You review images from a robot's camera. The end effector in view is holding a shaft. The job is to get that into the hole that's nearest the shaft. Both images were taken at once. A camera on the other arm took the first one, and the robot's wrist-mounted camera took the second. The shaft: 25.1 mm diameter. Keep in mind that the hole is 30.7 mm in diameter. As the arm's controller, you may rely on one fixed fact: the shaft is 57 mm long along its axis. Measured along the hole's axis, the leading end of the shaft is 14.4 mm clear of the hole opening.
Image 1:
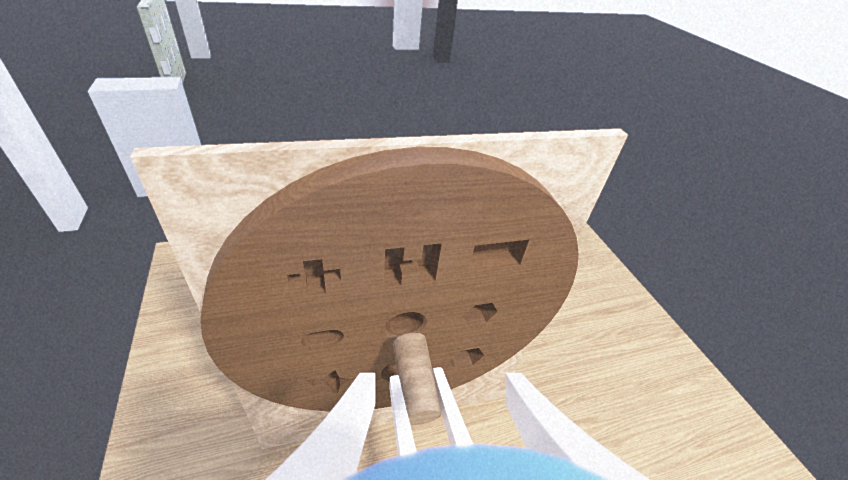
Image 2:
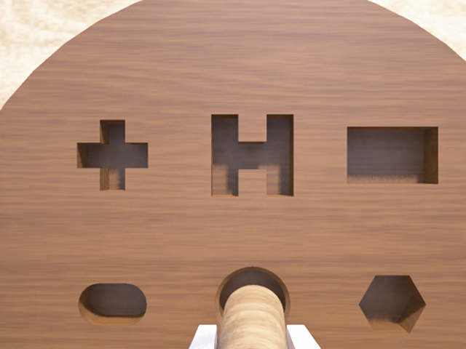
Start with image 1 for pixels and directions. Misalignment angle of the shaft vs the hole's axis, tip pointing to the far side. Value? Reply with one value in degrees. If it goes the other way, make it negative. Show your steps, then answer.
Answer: Tip at [409, 341]
50 mm back along its center line: [421, 407]
If it were straight, that would be at [425, 403]
The difference has a component of 2.2 px to the far side
At about 0.62 px/mm, that's 2.2 / 0.62 = 3.5 mm
Its back end leans asin(3.5 / 50) = 4° that way, so its tip points to the near side
Answer: -4
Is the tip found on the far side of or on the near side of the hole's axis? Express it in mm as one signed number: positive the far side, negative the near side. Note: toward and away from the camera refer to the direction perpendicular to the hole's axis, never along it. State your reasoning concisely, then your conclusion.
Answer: Image 1: tip at [409, 341], hole at [405, 325]
Image 2: tip at [253, 314], hole at [252, 304]
Let g be the gap along the axis, d the offset away from image 1's camera, and s the offset to the right in image 1
s ≈ -0.1 mm
In image 1 it looks 11.9 mm out along the axis: 0.83 g + 0.56 d = 11.9
In image 2 it looks 3.8 mm out along the axis: 0.28 g + 0.96 d - 0.06 s = 3.8
Solving: g = 14.5 mm, d = -0.3 mm
Answer: -0.3
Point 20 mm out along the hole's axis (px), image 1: [411, 347]
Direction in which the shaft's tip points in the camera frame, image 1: [-0.18, -0.74, 0.65]
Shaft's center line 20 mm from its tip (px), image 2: [252, 334]
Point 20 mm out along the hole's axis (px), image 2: [254, 318]
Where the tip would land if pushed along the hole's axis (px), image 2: [252, 304]
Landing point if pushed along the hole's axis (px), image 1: [405, 325]
